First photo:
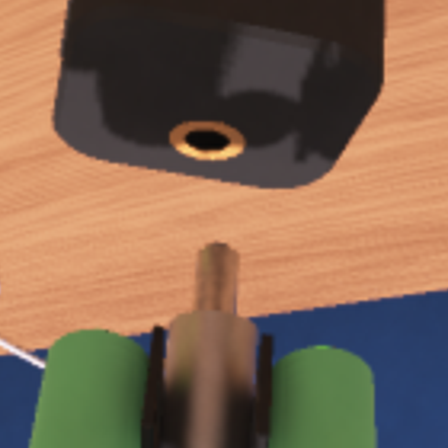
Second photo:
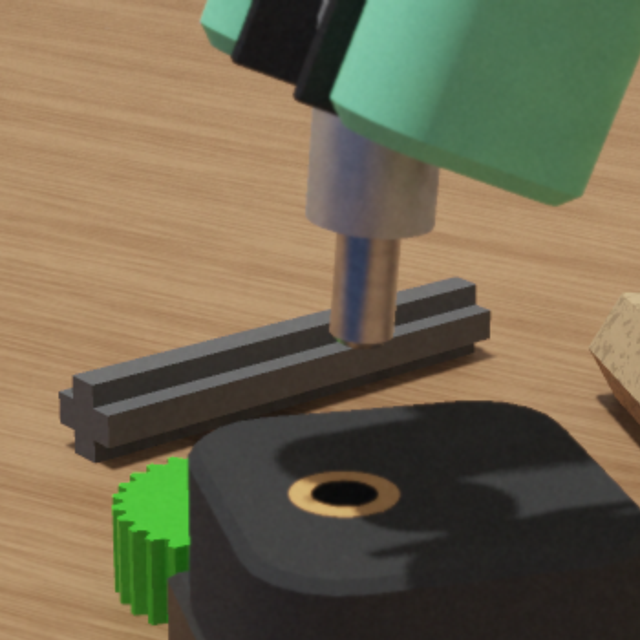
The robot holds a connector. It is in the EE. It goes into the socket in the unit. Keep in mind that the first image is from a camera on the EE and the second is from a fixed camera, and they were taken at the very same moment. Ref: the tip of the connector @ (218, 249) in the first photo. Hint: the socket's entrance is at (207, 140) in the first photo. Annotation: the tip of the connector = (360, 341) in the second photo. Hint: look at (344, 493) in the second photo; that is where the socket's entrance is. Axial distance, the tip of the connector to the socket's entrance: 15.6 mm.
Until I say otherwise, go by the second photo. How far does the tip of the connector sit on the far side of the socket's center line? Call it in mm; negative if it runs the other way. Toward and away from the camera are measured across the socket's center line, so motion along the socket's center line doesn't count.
-3
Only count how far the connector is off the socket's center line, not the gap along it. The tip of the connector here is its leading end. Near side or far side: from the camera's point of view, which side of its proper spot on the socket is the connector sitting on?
Near side
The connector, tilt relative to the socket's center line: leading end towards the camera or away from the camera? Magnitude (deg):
0°
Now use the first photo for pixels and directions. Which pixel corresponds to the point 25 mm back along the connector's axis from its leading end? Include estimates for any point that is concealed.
(205, 437)
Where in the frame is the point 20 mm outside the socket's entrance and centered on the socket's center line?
(193, 279)
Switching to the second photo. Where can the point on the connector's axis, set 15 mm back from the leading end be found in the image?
(373, 173)
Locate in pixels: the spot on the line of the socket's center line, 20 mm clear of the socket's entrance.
(347, 283)
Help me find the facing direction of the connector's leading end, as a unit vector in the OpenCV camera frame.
[-0.12, 0.91, 0.39]
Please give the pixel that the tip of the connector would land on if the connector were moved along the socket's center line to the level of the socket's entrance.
(358, 505)
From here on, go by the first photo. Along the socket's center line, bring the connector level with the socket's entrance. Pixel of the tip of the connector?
(228, 142)
